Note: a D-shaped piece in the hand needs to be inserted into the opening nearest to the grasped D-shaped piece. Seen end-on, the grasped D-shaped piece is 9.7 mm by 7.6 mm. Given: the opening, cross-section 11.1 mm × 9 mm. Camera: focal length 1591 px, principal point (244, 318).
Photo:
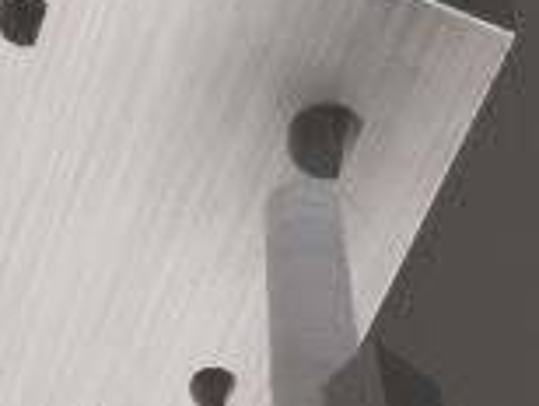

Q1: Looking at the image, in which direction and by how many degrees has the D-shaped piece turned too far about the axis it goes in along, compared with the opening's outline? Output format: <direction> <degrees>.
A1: clockwise 19
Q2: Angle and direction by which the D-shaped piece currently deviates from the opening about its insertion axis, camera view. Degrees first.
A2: 19° clockwise
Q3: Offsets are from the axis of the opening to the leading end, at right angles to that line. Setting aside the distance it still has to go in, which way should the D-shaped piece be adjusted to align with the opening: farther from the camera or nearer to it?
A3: Nearer
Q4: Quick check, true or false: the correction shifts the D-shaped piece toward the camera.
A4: True
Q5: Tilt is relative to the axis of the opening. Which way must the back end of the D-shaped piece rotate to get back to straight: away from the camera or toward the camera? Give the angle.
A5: Toward the camera, 2°
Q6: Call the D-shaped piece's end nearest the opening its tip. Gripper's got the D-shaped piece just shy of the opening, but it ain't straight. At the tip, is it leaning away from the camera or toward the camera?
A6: Toward
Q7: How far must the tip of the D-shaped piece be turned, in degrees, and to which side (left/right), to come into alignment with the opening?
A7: 7 degrees, right
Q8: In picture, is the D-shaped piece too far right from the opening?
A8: No
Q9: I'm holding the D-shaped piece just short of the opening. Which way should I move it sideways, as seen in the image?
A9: Right.
